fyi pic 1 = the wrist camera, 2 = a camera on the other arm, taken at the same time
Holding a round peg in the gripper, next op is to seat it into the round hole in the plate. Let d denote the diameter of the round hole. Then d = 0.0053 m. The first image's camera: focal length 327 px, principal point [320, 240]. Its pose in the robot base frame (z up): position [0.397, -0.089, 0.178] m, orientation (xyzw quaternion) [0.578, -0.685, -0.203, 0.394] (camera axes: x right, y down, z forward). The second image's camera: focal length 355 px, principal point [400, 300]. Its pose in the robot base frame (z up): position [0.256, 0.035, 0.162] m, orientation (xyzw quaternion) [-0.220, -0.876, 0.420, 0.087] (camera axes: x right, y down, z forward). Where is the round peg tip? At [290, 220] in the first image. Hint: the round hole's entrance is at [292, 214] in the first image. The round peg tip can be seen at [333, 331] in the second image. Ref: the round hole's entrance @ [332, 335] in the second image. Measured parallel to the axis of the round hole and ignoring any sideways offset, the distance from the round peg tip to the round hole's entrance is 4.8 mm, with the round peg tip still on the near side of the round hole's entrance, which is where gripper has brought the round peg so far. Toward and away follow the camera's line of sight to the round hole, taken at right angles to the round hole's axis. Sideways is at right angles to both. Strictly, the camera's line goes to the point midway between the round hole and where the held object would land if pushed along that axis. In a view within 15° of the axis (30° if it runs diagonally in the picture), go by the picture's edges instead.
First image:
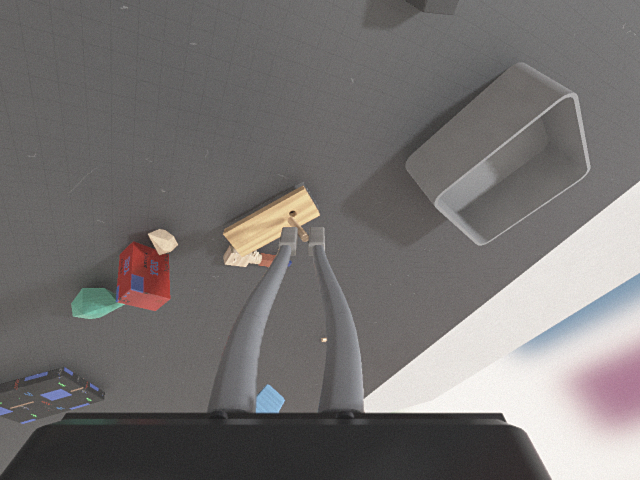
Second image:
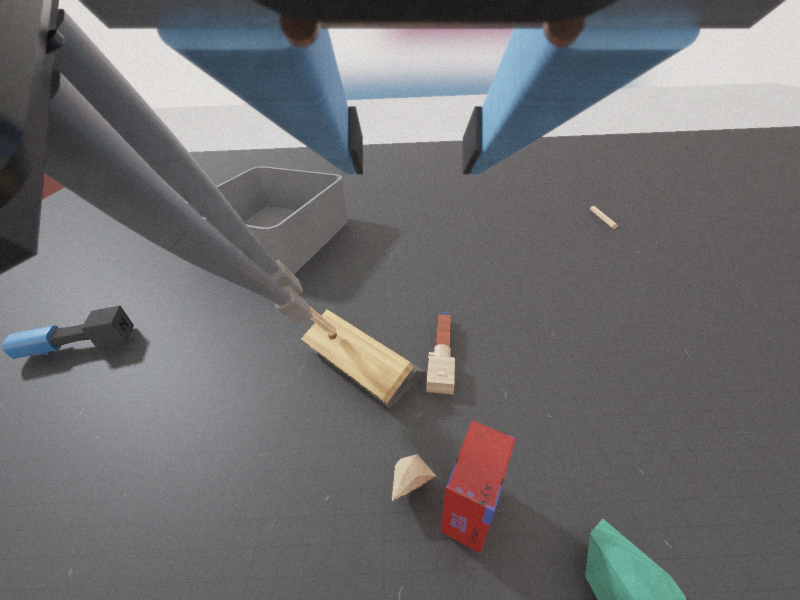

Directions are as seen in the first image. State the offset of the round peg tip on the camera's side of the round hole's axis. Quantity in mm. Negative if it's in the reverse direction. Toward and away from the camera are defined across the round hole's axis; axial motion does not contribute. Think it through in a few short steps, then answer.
The first image: leading end at [290, 220], round hole at [292, 214]
The second image: leading end at [333, 331], round hole at [332, 335]
Let g be the gap along the axis, d the offset away from the first image's camera, and s the offset to the right in the first image
s ≈ -1.9 mm
In the first image it looks 4.0 mm out along the axis: 0.44 g + 0.9 d + 0.01 s = 4.0
In the second image it looks 1.2 mm out along the axis: 0.62 g - 0.16 d + 0.77 s = 1.2
Solving: g = 4.8 mm, d = 2.1 mm
So: -2.1

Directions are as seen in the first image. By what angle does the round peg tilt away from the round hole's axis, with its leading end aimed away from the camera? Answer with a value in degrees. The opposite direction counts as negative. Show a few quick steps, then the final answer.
Leading end at [290, 220]
30 mm back along its center line: [301, 233]
If it were straight, that would be at [294, 241]
The difference has a component of 6.3 px nearer to the camera
At about 1.38 px/mm, that's 6.3 / 1.38 = 4.6 mm
Its back end leans asin(4.6 / 30) = 9° that way, so its leading end points further from the camera
So: 9

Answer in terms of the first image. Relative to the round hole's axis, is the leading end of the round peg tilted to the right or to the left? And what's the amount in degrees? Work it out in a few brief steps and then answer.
Leading end at [290, 220]
30 mm back along its center line: [301, 233]
If it were straight, that would be at [294, 241]
The difference has a component of 8.6 px to the right
At about 1.6 px/mm, that's 8.6 / 1.6 = 5.4 mm
Its back end leans asin(5.4 / 30) = 10° that way, so its leading end points to the left
So: 10 deg left

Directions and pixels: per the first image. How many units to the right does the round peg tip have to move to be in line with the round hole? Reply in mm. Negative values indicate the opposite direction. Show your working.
Leading end at [290, 220], round hole at [292, 214]
Gap along the axis ≈ 4.8 mm
Pushed straight in, it lands at [290, 217]
Its miss has a component of 2.7 px to the left
Scale that way ≈ 1.39 px/mm
Offset = 2.7 / 1.39 = 1.9 mm
So: 1.9
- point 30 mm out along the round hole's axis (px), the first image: [296, 234]
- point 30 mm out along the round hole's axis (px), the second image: [308, 308]
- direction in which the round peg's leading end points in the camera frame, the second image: [0.48, 0.56, 0.68]
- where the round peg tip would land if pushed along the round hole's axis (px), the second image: [336, 335]

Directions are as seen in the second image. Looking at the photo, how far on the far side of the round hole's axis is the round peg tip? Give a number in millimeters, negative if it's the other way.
-2.3
